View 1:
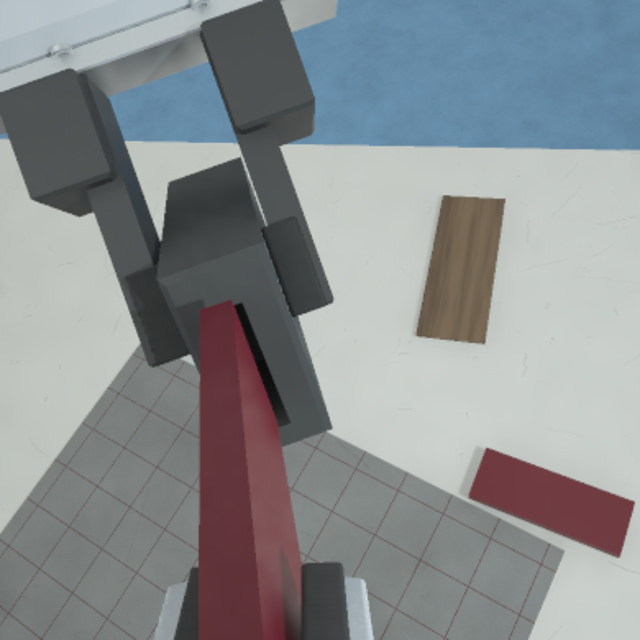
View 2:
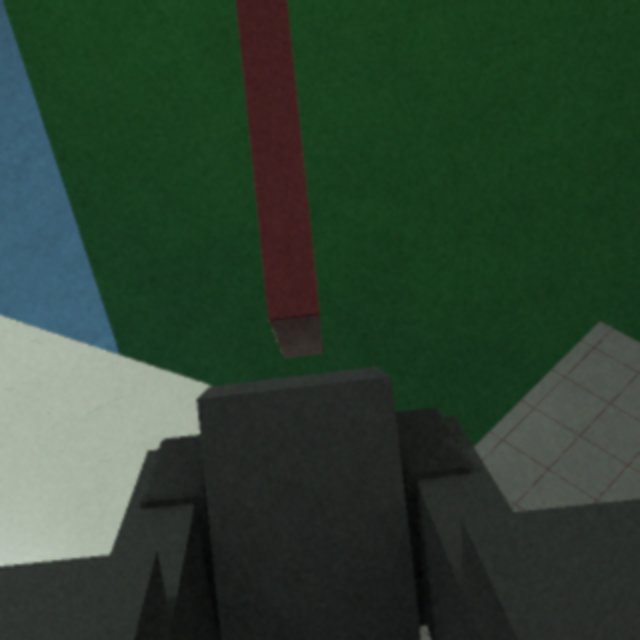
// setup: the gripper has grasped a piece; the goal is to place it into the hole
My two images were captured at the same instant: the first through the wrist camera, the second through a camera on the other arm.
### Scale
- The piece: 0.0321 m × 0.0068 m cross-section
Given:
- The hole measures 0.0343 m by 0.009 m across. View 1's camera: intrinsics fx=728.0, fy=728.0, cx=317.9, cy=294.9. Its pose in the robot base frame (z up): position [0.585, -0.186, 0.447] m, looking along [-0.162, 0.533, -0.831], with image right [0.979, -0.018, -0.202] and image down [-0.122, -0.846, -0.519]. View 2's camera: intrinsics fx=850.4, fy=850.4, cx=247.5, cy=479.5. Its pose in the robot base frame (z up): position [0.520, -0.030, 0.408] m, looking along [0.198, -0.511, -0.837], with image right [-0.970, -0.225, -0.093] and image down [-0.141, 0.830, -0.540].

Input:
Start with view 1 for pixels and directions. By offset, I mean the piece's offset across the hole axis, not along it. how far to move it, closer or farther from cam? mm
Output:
farther, 6 mm
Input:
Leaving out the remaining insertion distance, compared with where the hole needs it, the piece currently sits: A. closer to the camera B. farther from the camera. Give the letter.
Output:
A
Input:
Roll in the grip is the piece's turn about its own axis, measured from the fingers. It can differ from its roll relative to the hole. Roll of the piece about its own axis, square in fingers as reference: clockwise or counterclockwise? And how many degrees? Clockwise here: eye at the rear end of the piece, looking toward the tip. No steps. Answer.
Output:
15.0° counterclockwise
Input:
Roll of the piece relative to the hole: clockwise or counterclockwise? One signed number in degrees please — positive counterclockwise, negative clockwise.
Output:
-1.6
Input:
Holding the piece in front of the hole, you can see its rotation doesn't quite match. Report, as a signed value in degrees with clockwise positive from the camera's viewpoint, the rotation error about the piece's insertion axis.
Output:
+1.6 degrees
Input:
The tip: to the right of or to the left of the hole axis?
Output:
left
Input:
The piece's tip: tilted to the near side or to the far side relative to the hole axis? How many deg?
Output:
0.7° to the far side
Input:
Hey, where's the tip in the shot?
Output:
[240, 368]
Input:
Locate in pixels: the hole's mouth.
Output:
[249, 371]
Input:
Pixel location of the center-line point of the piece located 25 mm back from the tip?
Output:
[246, 432]
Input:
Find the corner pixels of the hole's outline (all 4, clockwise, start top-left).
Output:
[203, 315], [242, 302], [290, 423], [255, 435]
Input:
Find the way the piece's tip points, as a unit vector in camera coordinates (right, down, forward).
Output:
[-0.15, -0.39, 0.91]
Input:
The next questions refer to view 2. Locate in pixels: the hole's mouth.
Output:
[303, 401]
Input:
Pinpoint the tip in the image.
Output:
[299, 339]
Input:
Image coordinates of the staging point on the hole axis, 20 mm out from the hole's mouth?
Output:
[289, 276]
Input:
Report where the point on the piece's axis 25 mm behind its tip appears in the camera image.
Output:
[282, 176]
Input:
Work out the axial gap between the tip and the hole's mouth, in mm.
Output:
9
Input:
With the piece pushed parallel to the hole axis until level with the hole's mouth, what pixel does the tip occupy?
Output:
[305, 395]
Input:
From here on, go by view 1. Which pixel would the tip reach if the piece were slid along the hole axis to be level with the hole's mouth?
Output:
[238, 349]
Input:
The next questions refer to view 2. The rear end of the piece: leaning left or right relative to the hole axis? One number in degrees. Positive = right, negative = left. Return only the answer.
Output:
0.4
